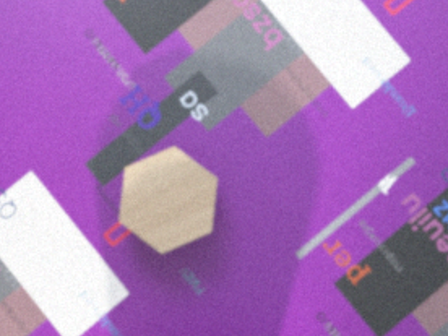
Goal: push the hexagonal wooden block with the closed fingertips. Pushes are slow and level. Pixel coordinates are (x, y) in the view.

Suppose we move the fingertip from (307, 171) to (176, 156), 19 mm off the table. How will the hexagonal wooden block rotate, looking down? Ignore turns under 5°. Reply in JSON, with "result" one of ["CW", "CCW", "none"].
{"result": "CCW"}
